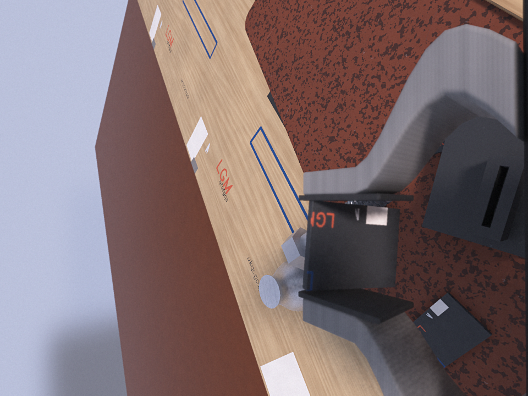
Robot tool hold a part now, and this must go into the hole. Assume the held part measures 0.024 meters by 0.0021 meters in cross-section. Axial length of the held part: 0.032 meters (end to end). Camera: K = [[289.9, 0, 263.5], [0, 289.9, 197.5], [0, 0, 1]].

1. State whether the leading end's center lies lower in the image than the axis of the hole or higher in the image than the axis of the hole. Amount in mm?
Lower, 16.4 mm
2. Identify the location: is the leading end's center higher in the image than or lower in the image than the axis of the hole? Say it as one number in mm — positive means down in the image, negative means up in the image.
16.4
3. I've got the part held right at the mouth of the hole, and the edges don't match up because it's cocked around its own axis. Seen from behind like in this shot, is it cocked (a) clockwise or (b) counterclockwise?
b
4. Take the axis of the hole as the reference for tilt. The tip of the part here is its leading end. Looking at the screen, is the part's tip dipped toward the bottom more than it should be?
Yes
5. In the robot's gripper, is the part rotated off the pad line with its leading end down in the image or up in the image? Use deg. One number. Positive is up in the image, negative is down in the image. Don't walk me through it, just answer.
-4
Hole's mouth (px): (494, 197)
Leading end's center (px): (395, 247)
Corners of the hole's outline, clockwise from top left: (499, 165), (508, 166), (489, 227), (481, 225)
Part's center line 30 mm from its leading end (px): (313, 244)
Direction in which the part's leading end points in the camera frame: [0.92, 0.09, 0.39]
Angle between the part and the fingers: 106°
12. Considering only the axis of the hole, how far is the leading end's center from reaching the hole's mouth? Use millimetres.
Hard to tell from nearly end-on: probably 52 to 67 mm. A look from the side would settle it.
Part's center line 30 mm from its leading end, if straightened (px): (336, 258)
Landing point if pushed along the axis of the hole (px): (457, 235)
